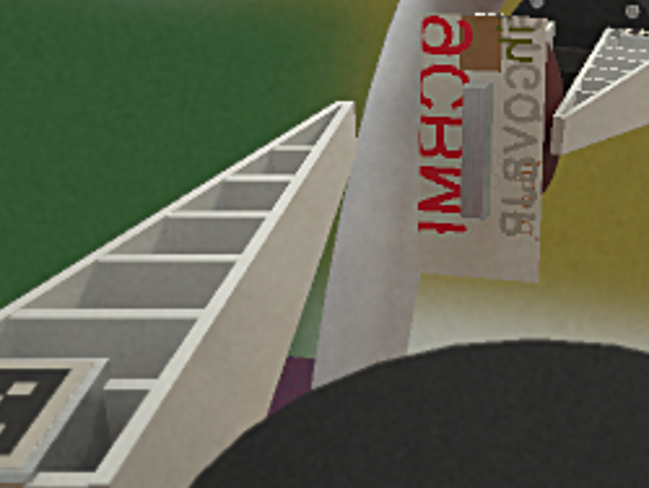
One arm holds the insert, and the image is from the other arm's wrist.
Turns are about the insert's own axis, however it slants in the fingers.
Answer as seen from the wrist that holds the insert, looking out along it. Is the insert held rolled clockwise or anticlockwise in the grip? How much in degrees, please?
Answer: clockwise, 4.1°
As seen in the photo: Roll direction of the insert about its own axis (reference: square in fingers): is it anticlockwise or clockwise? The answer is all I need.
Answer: anticlockwise
